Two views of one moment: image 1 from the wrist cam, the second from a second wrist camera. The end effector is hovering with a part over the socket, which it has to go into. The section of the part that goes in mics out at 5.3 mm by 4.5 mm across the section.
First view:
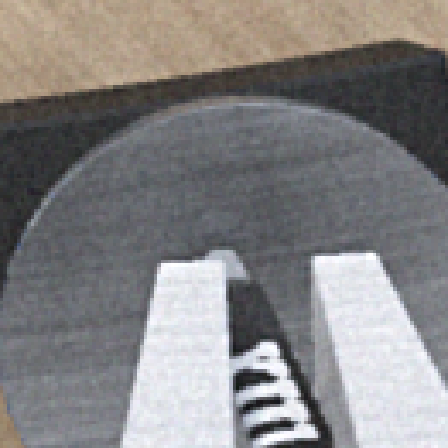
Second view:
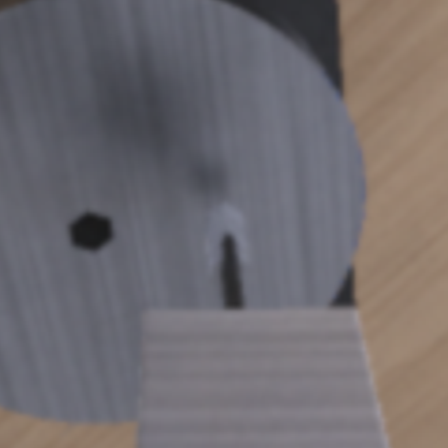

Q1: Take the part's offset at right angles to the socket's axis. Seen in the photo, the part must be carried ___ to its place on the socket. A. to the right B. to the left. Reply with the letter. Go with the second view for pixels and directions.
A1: B
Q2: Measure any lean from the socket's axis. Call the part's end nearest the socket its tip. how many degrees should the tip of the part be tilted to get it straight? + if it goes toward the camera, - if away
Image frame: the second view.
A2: -4°
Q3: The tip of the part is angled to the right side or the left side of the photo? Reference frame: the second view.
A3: It is angled to the right side.
